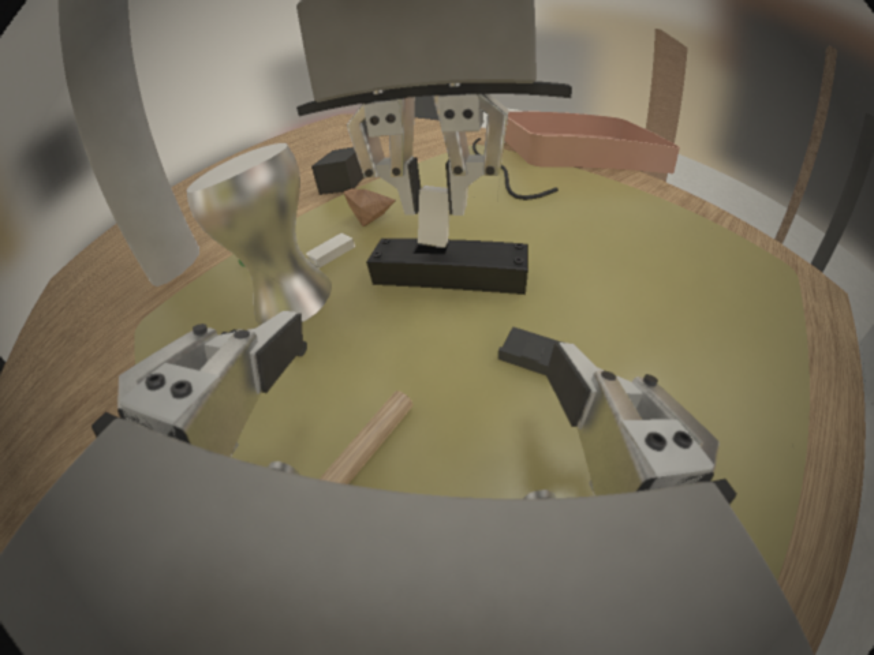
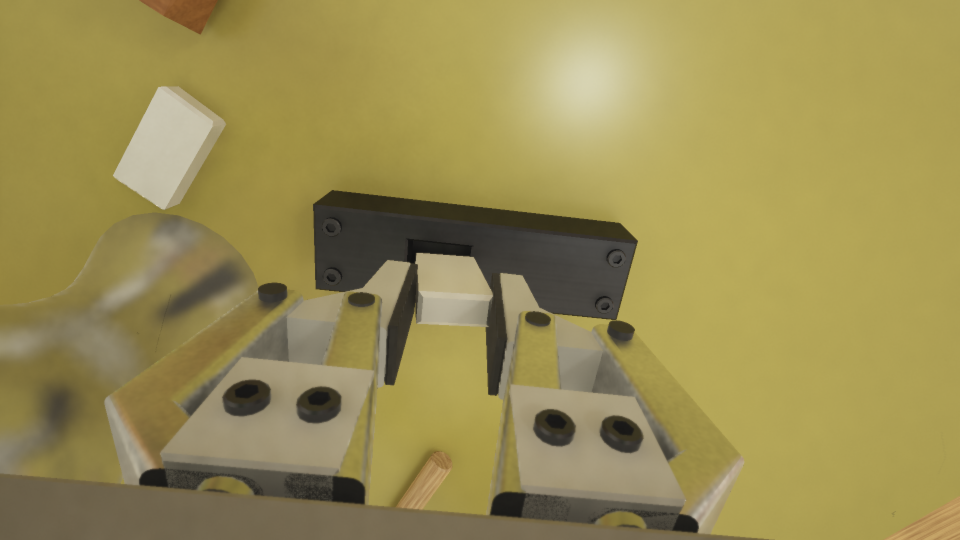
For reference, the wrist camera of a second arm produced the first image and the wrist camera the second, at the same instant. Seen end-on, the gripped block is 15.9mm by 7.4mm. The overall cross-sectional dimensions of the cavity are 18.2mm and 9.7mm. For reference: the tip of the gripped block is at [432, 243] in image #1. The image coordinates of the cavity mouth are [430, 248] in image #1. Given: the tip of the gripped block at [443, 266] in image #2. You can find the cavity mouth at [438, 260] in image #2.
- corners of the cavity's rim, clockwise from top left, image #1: [417, 244], [447, 244], [444, 254], [413, 252]
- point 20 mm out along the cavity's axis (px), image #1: [426, 218]
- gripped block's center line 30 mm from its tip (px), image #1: [435, 193]
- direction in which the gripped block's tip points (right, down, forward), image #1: [-0.07, 0.75, 0.66]
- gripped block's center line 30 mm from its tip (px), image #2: [454, 305]
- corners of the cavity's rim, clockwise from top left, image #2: [407, 240], [471, 247], [467, 278], [405, 272]
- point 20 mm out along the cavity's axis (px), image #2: [431, 290]
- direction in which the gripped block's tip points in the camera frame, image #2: [-0.15, -0.29, 0.95]
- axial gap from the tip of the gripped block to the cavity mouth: 4.0 mm
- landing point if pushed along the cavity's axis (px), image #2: [444, 261]
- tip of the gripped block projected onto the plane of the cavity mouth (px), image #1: [433, 249]

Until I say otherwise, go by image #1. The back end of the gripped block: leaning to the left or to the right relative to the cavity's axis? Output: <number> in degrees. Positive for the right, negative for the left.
+9

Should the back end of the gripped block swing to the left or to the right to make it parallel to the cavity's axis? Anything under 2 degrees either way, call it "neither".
left

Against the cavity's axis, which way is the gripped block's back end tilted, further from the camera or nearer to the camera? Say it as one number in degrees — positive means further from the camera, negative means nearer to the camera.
+4

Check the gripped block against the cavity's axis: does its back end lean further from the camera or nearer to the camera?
further

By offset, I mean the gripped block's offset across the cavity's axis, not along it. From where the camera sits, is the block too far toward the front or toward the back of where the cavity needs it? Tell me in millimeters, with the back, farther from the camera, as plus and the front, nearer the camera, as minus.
-0.7 mm

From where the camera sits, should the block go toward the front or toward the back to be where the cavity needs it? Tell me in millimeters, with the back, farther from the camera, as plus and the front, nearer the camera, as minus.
+0.7 mm
